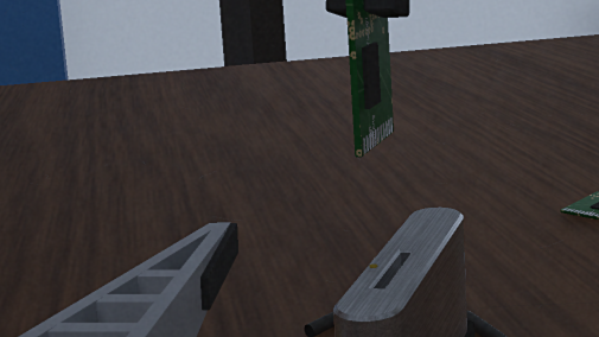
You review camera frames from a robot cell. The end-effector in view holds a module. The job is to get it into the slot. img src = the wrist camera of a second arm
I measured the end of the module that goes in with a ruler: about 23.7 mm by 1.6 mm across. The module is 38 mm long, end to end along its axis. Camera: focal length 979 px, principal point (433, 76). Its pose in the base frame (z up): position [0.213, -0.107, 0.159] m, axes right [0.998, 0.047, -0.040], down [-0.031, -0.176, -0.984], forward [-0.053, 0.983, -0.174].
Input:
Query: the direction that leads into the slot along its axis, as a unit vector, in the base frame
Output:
[0.00, 0.00, -1.00]

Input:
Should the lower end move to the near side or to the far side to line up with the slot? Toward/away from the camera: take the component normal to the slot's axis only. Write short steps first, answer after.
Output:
Lower end at (375, 144), slot at (392, 267)
Gap along the axis ≈ 33.3 mm
Pushed straight in, it lands at (382, 281)
Its miss has a component of 12.5 px to the near side
Scale that way ≈ 1.54 px/mm
Offset = 12.5 / 1.54 = 8.1 mm
Answer: far side

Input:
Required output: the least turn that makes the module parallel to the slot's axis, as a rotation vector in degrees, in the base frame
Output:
[0, 0, 0]

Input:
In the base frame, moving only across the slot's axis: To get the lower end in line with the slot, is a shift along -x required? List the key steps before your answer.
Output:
Move right ≈ 2.5 mm, along [0.99, 0.11, 0.00]
Move to the far side ≈ 8.1 mm, along [-0.11, 0.99, 0.00]
x: 2.5 × 0.99 + 8.1 × -0.11 = 1.6 mm
Answer: no

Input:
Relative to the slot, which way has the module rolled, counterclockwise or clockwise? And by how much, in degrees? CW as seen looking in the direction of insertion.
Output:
1 deg clockwise

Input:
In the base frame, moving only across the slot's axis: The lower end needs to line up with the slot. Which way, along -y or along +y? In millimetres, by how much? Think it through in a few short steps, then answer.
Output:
Move right ≈ 2.5 mm, along [0.99, 0.11, 0.00]
Move to the far side ≈ 8.1 mm, along [-0.11, 0.99, 0.00]
y: 2.5 × 0.11 + 8.1 × 0.99 = 8.3 mm
Answer: 8.3 mm +y

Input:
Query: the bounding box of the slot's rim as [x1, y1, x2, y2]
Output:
[371, 249, 411, 287]

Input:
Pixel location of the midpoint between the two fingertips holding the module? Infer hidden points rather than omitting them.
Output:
(368, 14)

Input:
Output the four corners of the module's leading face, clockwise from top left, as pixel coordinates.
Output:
(355, 157), (387, 132), (393, 132), (362, 157)

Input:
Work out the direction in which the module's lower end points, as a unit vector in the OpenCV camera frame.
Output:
[0.04, 0.98, 0.17]

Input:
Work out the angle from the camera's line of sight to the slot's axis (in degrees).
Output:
69

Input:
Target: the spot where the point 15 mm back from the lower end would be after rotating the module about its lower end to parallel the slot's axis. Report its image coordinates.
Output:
(372, 80)

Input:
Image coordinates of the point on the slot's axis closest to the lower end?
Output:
(385, 135)
